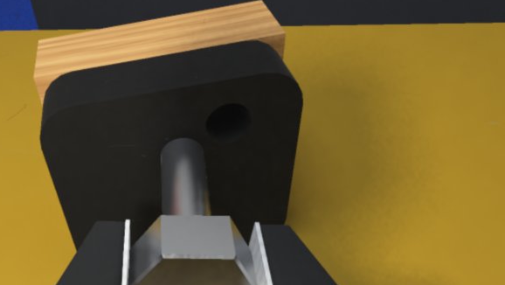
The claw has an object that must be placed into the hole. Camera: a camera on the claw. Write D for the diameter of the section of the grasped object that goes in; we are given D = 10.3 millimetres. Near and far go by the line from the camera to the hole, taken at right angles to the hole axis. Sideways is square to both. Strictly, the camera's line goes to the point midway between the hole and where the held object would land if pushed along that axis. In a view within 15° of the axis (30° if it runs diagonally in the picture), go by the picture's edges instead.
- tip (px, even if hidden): (181, 151)
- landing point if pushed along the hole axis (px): (180, 148)
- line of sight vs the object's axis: 38.9°

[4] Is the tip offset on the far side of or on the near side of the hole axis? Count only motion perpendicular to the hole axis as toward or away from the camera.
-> far side
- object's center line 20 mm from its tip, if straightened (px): (196, 207)

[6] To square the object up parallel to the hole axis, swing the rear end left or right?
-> right

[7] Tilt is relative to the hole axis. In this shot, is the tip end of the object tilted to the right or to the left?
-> It's tilted to the right.
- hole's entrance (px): (228, 124)
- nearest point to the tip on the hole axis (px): (229, 127)
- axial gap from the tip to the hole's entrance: 1.5 mm

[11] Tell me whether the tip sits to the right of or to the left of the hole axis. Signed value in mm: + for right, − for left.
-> -12.3

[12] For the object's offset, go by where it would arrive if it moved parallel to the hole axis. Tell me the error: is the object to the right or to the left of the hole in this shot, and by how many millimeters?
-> To the left, 12.3 millimeters
